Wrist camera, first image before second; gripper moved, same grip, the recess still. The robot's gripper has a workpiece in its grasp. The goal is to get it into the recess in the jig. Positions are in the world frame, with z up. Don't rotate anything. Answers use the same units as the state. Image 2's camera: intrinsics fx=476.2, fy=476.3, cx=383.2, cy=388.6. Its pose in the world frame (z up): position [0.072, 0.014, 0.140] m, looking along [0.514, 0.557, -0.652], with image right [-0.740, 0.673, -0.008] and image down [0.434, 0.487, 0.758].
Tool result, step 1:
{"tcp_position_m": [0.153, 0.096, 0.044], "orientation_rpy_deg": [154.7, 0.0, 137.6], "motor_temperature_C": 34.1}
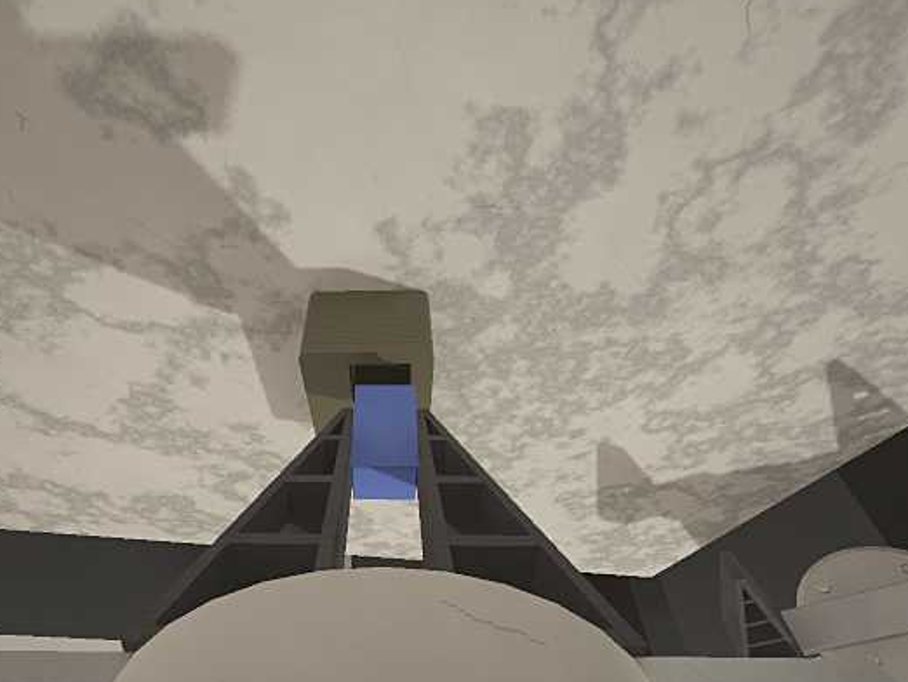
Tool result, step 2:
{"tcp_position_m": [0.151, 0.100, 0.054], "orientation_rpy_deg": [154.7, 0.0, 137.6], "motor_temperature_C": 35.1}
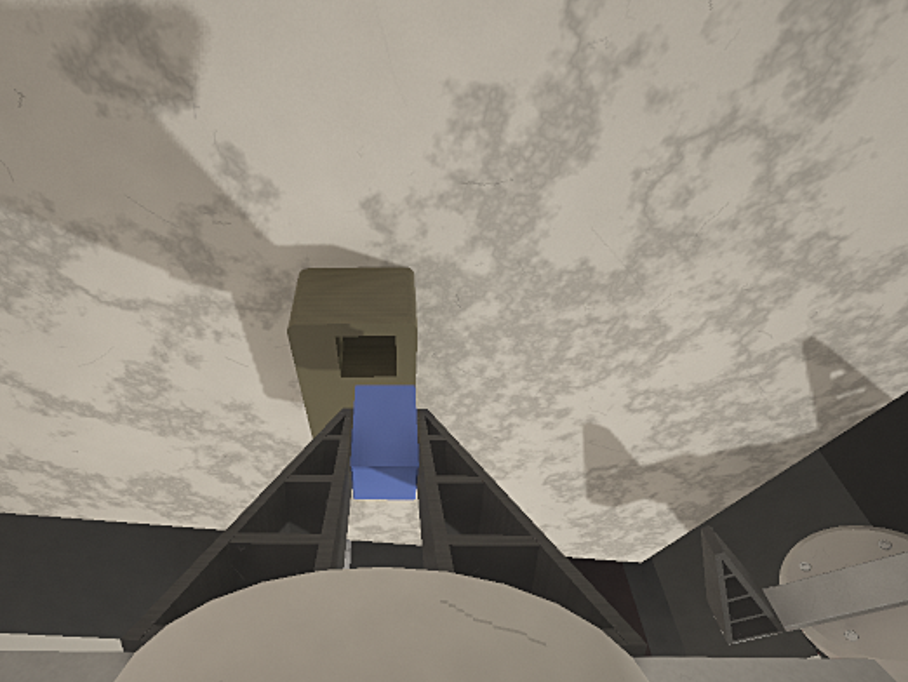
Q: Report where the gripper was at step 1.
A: [0.153, 0.096, 0.044]

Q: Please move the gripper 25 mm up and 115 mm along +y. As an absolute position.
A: [0.151, 0.215, 0.079]
